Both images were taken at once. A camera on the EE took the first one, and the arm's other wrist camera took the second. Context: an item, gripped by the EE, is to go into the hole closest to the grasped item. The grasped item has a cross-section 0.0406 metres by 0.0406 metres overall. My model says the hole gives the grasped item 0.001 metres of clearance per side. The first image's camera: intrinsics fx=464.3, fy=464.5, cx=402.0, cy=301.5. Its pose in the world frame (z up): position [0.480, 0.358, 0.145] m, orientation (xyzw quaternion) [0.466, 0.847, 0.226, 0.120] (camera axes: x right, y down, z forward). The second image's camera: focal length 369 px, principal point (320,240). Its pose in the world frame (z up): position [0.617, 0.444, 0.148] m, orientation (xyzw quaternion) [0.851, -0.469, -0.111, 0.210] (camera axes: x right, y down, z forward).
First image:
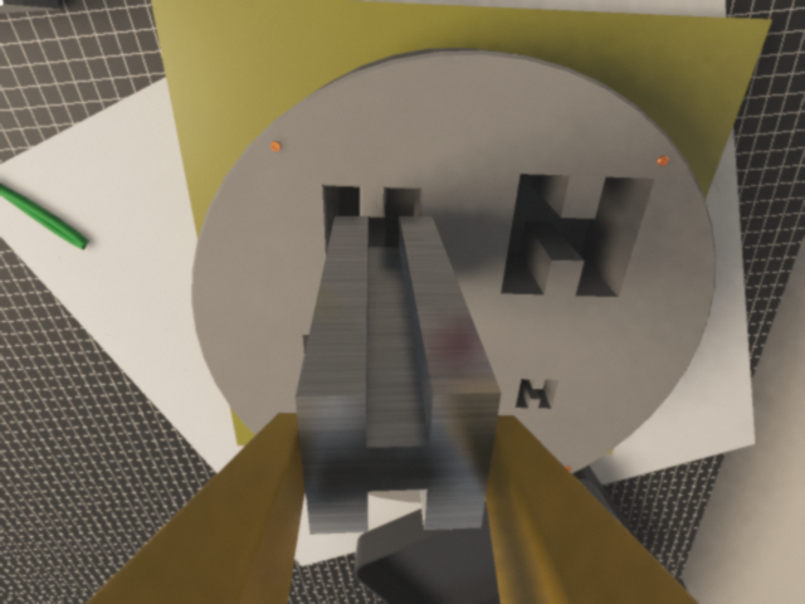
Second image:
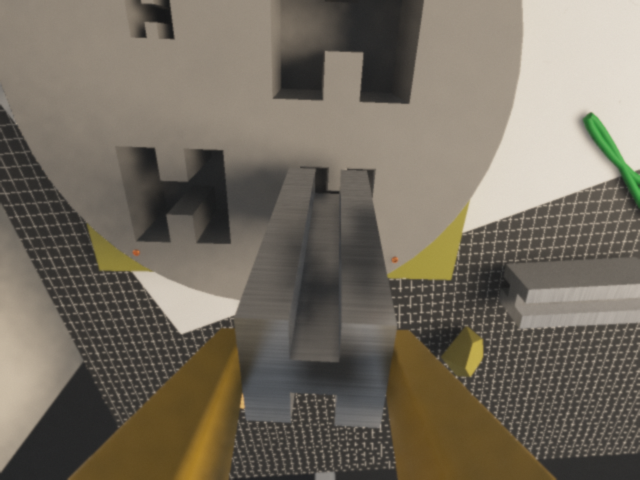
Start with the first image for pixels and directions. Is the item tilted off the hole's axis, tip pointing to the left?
Yes
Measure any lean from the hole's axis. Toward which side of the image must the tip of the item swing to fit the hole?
Right
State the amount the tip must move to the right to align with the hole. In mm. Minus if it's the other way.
-6.2
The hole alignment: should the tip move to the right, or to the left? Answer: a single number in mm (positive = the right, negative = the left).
-6.2
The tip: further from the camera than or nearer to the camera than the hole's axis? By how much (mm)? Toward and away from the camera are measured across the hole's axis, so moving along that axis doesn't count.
Further, 5.6 mm
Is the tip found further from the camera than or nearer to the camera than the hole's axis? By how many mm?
Further, 5.6 mm
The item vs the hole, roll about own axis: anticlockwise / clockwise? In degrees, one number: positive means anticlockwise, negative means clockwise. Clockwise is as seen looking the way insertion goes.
1
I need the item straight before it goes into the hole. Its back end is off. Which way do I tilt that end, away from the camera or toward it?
Away from the camera.
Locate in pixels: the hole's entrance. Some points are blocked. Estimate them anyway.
(372,233)
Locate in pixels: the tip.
(383,261)
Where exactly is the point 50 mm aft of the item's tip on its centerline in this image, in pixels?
(387,317)
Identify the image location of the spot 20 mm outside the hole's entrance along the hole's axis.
(370,250)
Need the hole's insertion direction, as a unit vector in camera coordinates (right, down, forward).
[-0.01, -0.49, 0.87]
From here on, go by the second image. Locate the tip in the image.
(326,204)
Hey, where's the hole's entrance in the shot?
(335,203)
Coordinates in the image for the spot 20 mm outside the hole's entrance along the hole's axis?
(336,217)
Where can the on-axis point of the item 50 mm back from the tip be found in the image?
(323,252)
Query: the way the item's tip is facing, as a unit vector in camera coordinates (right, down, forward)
[0.05, -0.49, 0.87]
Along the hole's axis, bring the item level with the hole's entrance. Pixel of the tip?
(325,193)
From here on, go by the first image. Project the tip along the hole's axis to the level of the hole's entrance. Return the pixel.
(384,245)
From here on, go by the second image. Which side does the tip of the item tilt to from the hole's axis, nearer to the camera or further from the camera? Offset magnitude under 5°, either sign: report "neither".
neither
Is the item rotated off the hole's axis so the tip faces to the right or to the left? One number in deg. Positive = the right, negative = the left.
3
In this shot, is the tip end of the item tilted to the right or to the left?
It's tilted to the right.
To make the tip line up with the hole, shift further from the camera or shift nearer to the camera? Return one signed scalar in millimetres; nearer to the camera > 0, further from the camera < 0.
-6.8
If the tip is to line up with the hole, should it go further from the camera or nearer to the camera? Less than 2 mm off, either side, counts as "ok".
Further
